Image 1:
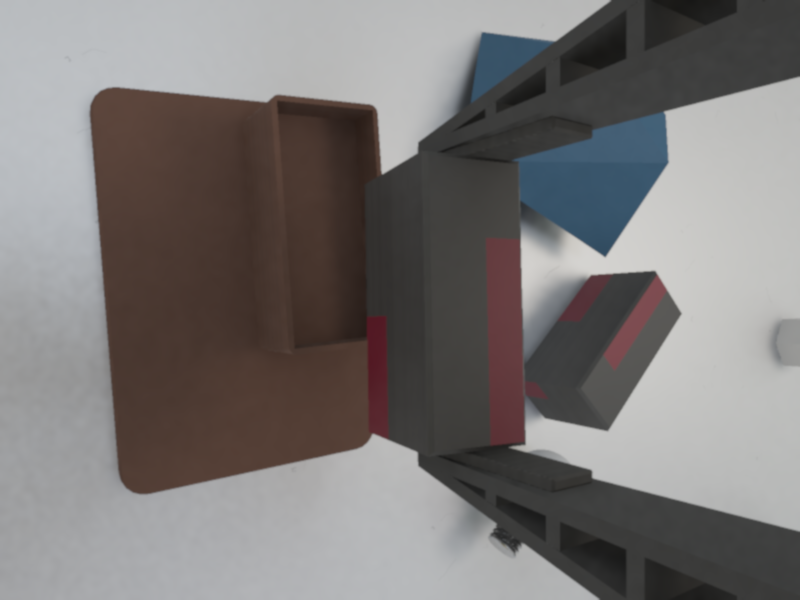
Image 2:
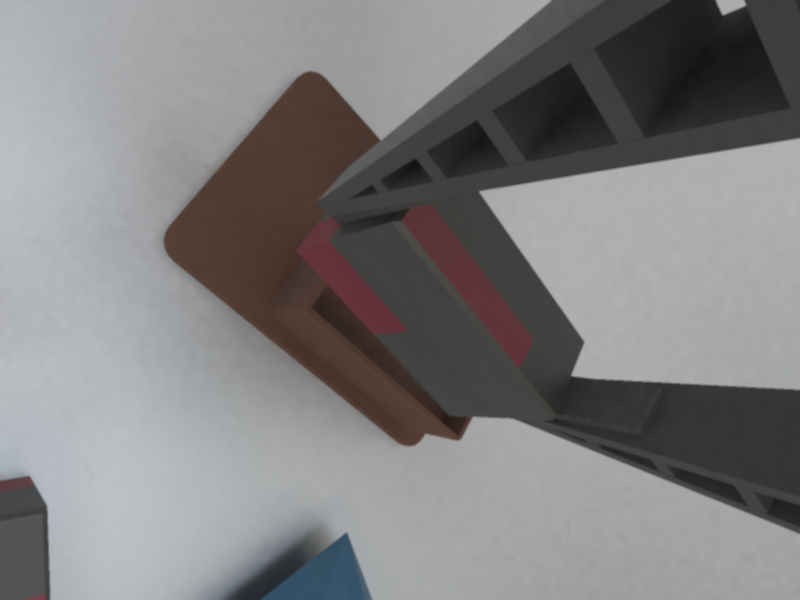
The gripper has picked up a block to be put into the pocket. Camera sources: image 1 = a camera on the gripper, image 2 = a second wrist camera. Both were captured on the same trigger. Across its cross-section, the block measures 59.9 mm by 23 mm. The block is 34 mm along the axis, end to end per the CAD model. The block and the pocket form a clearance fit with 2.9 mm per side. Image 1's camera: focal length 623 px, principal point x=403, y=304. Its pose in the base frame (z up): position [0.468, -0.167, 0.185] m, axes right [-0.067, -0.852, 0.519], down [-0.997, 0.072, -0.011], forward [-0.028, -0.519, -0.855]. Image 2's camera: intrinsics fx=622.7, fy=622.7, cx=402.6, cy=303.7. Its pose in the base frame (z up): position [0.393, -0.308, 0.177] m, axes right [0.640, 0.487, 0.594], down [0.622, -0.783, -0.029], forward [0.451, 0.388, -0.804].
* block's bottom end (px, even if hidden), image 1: x=408, y=307
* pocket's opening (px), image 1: x=335, y=225
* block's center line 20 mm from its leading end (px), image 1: x=446, y=304
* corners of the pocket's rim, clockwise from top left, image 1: x=276, y=100, x=372, y=110, x=388, y=338, x=294, y=348
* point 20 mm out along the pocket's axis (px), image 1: x=369, y=215
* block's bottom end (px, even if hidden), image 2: x=398, y=305
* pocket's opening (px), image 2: x=414, y=337
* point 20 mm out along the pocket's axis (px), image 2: x=458, y=338
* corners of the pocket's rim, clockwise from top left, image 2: x=365, y=228, x=497, y=361, x=458, y=436, x=311, y=307
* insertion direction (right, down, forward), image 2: [-0.59, 0.03, 0.80]
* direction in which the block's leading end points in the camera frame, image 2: [-0.67, 0.10, 0.74]
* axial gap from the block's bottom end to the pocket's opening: 23.8 mm
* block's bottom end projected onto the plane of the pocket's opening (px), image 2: x=348, y=308
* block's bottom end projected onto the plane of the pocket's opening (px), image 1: x=364, y=308
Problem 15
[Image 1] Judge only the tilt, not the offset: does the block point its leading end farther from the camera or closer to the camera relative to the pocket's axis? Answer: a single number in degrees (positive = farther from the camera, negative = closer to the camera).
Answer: +7
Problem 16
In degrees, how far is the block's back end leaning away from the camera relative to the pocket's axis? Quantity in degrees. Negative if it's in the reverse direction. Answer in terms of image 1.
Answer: -7
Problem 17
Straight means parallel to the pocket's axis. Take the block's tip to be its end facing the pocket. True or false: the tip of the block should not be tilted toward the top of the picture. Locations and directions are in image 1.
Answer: False
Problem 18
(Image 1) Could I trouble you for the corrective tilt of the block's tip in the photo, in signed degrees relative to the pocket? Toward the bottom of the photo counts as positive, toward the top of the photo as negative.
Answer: -3°
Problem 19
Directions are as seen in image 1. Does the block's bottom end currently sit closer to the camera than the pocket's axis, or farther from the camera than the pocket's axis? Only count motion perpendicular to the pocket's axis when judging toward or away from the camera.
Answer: farther
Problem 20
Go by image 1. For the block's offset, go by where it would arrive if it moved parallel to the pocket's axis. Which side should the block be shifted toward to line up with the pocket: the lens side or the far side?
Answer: the lens side
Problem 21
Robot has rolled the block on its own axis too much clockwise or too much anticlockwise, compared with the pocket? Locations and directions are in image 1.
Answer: clockwise
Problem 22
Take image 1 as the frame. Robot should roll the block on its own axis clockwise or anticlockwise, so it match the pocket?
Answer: anticlockwise
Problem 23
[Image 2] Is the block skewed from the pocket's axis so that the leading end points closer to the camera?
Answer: yes
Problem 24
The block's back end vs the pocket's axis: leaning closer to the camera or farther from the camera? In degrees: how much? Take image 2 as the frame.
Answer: 6° farther
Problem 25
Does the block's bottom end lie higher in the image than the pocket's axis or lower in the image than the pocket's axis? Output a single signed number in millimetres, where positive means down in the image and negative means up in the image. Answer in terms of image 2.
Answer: -8.7
